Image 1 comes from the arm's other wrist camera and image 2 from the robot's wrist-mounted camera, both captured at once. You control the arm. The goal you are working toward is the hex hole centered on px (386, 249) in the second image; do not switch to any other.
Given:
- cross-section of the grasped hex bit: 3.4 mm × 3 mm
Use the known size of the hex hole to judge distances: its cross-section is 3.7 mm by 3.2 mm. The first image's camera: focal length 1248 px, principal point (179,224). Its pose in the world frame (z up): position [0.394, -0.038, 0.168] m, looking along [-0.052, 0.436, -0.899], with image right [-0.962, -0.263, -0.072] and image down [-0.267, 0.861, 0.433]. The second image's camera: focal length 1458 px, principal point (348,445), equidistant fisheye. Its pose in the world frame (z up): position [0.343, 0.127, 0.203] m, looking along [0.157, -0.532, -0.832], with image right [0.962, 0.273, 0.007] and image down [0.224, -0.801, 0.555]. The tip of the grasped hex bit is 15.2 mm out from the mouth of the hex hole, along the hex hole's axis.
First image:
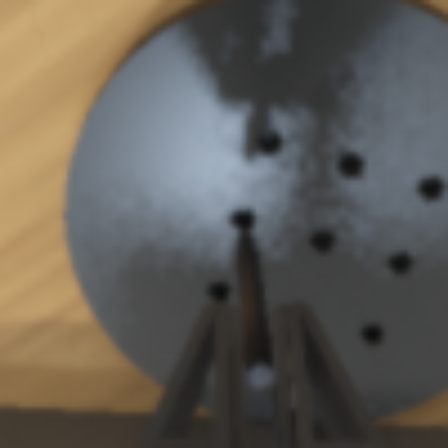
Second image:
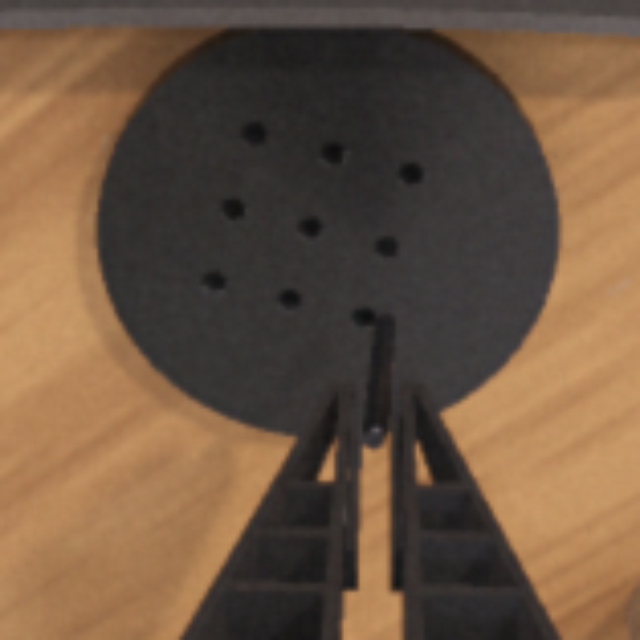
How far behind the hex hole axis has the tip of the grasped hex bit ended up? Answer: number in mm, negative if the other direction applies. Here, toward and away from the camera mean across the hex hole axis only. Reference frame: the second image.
4.1

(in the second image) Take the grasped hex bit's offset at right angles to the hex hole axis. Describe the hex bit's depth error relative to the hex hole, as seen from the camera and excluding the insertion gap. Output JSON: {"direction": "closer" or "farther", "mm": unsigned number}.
{"direction": "farther", "mm": 4.1}

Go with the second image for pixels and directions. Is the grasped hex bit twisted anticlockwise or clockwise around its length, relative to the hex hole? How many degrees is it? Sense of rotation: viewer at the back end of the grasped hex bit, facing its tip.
Can't tell exactly from this view: probably between 3 degrees clockwise and 44 degrees anticlockwise. I'd look again from closer, or from another side.

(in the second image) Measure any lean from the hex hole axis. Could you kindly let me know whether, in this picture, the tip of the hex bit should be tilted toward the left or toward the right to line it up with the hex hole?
The tip should be tilted toward the left.

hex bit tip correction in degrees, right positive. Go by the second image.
-4
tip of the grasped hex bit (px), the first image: (245,242)
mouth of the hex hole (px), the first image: (244,220)
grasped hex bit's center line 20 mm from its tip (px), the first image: (254,322)
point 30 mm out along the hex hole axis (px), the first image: (237,327)
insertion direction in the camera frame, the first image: [0.07, -0.43, 0.90]
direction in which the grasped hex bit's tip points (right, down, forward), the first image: [-0.01, -0.45, 0.89]
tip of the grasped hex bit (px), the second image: (385,322)
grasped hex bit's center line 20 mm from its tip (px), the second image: (378,393)
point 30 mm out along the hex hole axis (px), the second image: (393,349)
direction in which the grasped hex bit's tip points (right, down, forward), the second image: [0.07, -0.54, 0.84]
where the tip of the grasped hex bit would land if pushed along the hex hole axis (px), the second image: (382,273)
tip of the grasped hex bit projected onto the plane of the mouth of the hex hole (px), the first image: (248,194)
